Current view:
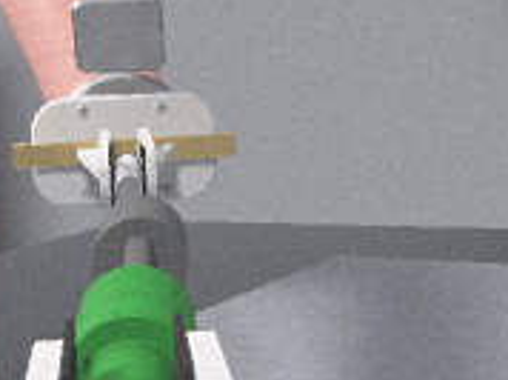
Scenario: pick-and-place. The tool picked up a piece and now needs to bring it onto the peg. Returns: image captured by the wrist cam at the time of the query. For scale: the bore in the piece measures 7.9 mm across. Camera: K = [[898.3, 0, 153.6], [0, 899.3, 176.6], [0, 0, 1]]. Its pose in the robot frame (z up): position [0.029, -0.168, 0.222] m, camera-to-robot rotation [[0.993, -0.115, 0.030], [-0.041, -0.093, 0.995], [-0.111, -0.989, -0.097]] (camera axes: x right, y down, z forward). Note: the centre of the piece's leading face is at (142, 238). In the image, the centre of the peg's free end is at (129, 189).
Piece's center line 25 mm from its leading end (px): (139, 275)
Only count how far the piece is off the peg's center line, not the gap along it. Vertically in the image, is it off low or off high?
Low
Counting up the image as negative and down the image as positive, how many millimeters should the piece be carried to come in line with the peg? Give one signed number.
-2.2 mm
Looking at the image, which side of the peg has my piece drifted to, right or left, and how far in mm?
Right, 1.7 mm
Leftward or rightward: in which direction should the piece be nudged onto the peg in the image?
Leftward
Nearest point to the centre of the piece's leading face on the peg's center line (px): (134, 227)
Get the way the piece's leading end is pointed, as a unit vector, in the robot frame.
[0.06, 0.99, 0.11]
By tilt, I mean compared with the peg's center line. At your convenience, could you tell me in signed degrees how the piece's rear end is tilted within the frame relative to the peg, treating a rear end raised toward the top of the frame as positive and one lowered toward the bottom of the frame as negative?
-6°
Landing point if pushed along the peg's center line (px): (135, 197)
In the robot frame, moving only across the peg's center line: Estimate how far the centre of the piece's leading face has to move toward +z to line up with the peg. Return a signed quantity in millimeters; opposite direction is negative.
2.4
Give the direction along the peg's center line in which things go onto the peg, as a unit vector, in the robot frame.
[0.00, 1.00, 0.01]
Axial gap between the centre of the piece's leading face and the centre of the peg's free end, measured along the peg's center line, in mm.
Hard to tell when looking along the axis: probably 44 to 70 mm. A side view would help.
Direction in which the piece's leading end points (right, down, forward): [0.00, -0.21, 0.98]
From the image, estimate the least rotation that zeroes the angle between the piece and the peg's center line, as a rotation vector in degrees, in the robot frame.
[-5, 0, 3]
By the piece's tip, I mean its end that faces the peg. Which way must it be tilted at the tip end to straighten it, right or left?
left
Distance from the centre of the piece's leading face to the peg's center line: 2.8 mm
